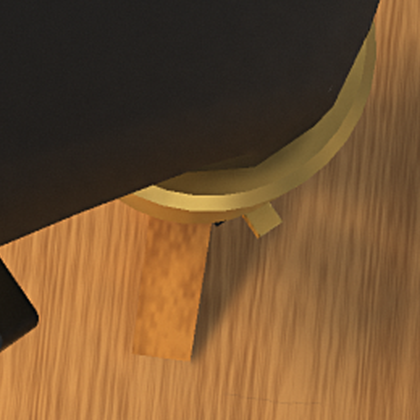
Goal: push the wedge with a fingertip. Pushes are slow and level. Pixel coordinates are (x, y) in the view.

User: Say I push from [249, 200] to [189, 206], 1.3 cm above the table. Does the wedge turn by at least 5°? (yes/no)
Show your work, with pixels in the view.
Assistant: In the view, it goes mostly left.
The center of mass is at [176, 241].
The push's line passes above the center of mass.
Pushing left, above the center of mass, turns it counterclockwise.
Answer: yes
